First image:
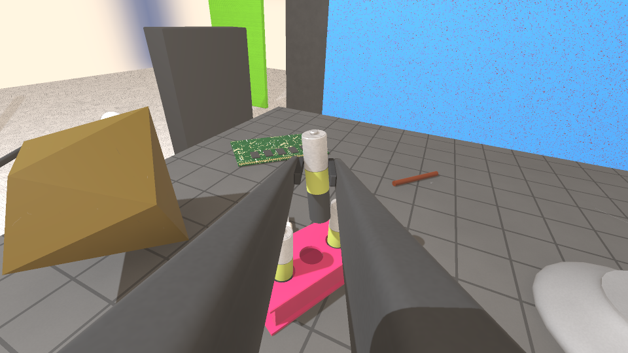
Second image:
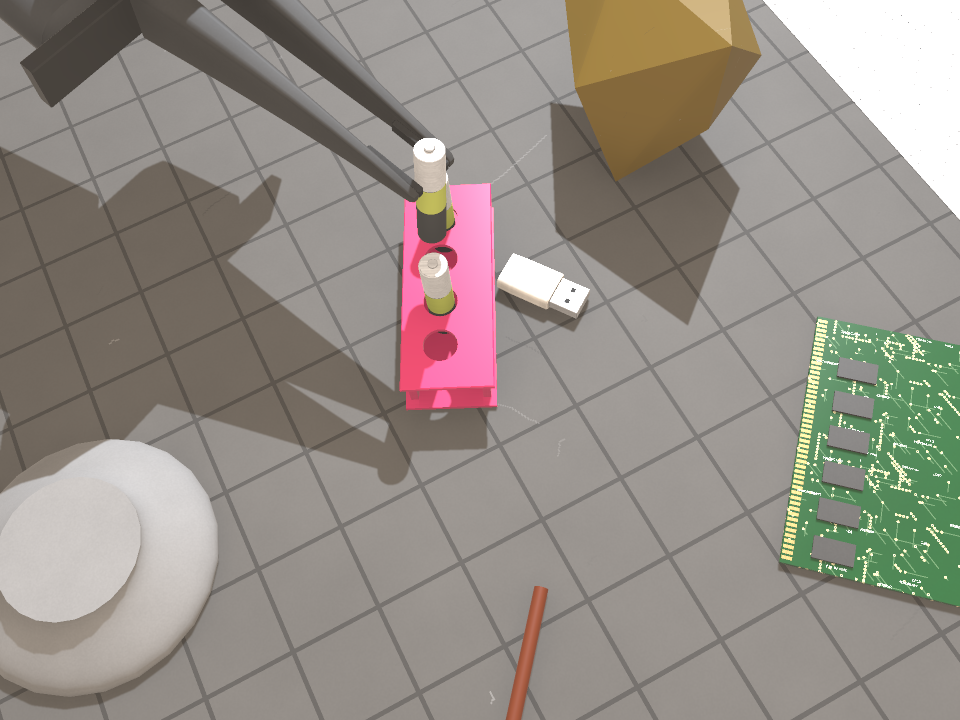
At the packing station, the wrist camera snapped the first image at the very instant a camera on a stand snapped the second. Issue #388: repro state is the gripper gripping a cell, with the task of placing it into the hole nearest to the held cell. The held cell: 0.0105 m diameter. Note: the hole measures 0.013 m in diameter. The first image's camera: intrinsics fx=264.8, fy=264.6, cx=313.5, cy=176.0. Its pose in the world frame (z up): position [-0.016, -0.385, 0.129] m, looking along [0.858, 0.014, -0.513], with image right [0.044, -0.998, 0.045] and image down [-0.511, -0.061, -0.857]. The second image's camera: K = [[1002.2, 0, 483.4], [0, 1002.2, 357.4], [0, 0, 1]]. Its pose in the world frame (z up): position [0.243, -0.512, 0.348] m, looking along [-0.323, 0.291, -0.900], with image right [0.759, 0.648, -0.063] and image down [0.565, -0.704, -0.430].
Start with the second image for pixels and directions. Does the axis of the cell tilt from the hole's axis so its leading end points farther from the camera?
No

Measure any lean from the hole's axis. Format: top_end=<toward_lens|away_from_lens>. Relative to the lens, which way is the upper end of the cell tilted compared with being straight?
top_end=away_from_lens

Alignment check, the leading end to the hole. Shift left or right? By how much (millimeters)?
1.3 mm right

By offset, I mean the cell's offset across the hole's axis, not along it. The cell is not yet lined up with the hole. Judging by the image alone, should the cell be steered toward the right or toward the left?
Toward the right

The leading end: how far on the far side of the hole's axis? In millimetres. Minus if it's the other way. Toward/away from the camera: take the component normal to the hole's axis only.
-3.6
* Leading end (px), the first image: (320, 217)
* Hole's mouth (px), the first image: (311, 254)
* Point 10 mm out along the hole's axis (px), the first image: (312, 241)
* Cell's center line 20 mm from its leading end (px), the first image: (317, 182)
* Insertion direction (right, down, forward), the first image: [-0.05, 0.86, 0.51]
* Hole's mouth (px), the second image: (440, 258)
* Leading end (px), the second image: (432, 232)
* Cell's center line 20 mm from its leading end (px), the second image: (430, 196)
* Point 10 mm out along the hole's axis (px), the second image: (438, 244)
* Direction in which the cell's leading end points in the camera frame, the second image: [-0.02, 0.50, 0.87]
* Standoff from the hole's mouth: 24.6 mm
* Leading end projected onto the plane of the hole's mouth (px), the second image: (439, 267)
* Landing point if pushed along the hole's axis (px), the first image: (317, 252)

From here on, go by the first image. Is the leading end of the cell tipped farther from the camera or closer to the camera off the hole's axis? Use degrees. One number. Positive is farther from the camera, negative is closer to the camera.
-1

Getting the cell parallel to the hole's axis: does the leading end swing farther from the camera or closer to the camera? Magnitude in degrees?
1° farther
